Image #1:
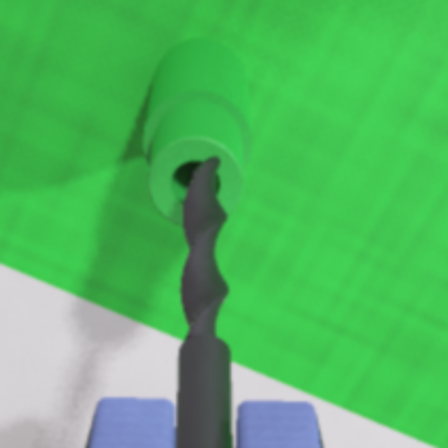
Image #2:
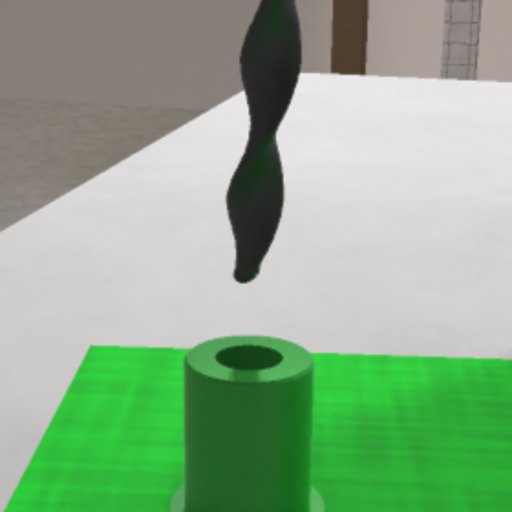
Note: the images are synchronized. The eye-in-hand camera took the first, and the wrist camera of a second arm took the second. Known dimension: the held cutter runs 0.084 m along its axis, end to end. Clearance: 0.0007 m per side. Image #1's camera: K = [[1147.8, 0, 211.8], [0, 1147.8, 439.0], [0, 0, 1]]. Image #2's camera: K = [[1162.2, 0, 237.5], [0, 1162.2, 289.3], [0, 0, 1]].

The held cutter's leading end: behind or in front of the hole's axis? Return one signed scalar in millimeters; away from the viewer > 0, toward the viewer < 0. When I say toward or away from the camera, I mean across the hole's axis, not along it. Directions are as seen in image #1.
-6.0
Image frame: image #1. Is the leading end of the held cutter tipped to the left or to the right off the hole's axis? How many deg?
Left, 1°
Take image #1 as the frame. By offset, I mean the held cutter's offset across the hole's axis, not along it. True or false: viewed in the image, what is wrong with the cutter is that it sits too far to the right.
True
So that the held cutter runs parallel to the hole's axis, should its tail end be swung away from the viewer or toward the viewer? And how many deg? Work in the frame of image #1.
Toward, 12°
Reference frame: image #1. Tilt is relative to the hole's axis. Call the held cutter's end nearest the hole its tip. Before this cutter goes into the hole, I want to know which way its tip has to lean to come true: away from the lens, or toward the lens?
Away from the lens
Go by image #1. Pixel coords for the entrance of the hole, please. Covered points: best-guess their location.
[195, 184]
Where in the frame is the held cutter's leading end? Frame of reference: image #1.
[205, 172]
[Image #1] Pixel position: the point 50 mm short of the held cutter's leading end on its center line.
[204, 369]
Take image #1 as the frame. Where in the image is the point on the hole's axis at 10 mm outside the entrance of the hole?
[194, 205]
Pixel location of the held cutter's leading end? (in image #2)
[246, 270]
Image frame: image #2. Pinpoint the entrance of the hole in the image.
[249, 357]
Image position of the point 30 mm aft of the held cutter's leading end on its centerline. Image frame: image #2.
[271, 56]
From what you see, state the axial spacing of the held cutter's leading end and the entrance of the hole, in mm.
10.1 mm
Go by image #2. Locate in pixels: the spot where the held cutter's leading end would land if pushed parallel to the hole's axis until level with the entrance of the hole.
[246, 340]
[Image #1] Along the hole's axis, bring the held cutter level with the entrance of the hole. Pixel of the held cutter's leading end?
[206, 152]
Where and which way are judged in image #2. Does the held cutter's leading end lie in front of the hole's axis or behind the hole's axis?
Behind
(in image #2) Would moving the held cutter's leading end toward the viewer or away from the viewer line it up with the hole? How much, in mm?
Toward, 6.2 mm
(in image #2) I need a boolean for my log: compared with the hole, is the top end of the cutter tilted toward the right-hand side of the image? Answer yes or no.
yes
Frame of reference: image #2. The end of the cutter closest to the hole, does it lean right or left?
It leans left.
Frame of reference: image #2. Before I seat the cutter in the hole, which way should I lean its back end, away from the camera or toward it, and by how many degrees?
Away from the camera, by 11 degrees.
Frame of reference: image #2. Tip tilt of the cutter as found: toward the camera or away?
As found, the tip is tilted 11° away from the camera.
